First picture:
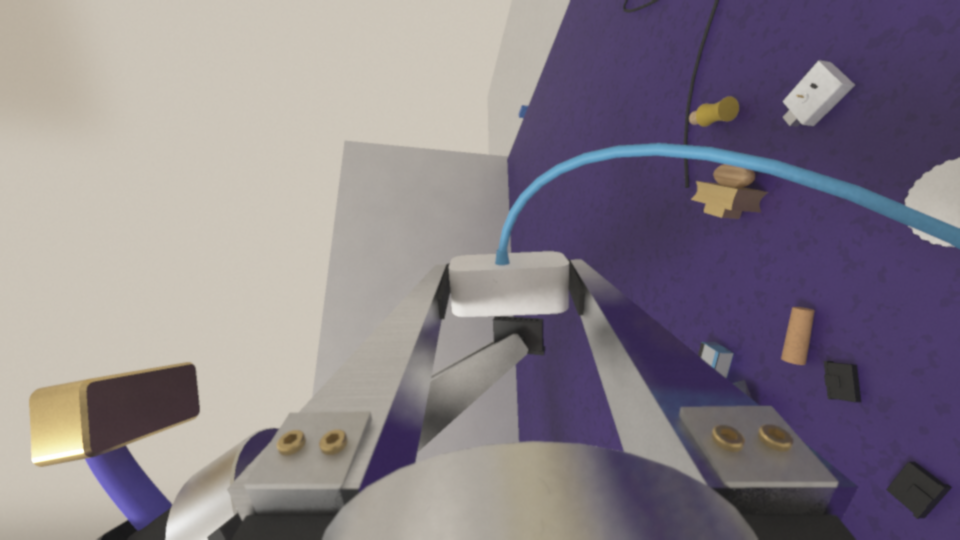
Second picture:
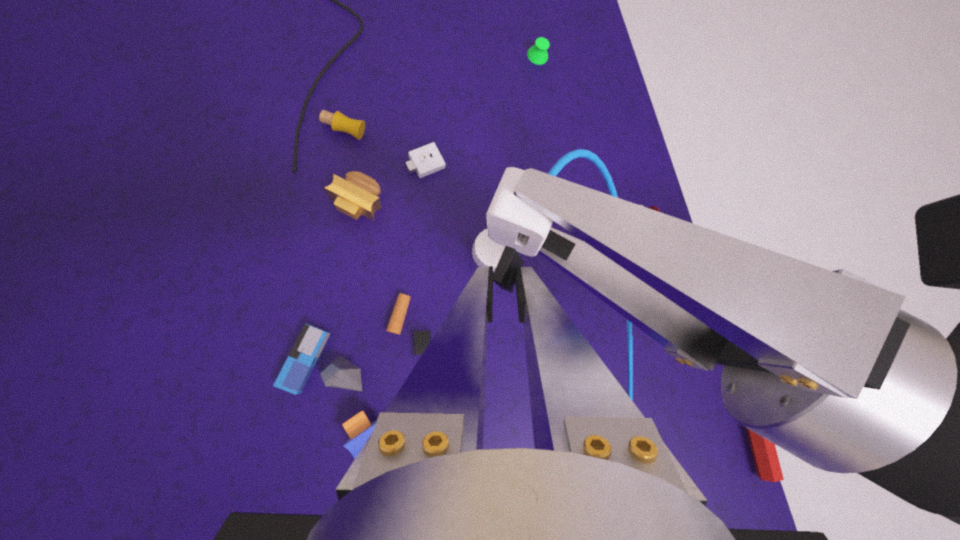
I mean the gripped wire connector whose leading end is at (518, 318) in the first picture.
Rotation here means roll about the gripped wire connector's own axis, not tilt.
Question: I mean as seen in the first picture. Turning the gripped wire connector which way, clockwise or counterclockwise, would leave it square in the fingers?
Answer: counterclockwise
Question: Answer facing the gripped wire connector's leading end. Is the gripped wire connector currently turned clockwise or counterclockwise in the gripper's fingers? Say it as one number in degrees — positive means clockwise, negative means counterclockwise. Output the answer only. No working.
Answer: +14
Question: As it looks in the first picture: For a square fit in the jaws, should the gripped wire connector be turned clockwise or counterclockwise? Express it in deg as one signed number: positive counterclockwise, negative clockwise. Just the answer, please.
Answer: +14
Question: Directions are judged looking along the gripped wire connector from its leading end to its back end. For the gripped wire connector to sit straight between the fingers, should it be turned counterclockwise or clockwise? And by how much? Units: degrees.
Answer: counterclockwise, 14°
